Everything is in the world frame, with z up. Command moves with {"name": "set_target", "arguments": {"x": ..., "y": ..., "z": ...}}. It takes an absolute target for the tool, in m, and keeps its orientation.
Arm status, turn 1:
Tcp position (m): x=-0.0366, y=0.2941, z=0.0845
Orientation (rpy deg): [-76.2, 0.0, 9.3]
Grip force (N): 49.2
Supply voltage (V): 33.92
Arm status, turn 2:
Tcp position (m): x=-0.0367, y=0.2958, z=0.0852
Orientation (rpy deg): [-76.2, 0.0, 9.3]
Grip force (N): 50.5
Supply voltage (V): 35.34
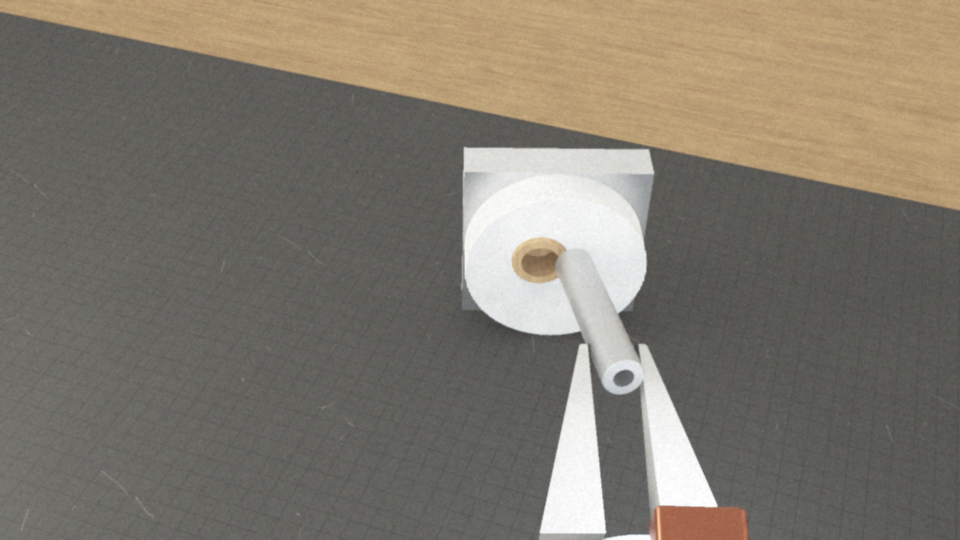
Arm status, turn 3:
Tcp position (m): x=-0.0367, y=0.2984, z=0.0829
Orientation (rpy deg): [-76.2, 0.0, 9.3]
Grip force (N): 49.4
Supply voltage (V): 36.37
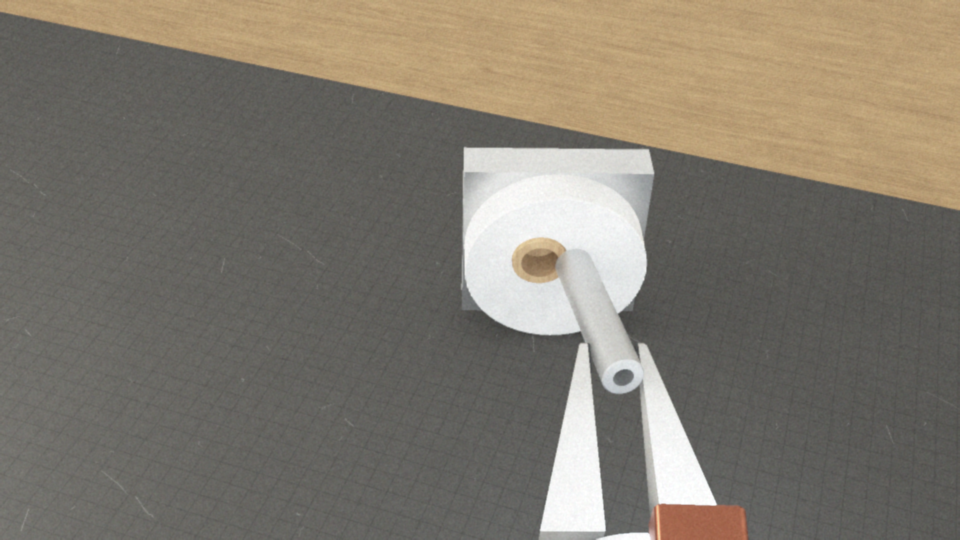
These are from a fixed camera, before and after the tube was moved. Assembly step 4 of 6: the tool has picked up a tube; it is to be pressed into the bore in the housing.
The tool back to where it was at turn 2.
{"name": "set_target", "arguments": {"x": -0.0367, "y": 0.2958, "z": 0.0852}}
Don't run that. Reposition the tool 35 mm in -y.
{"name": "set_target", "arguments": {"x": -0.0367, "y": 0.2634, "z": 0.0829}}
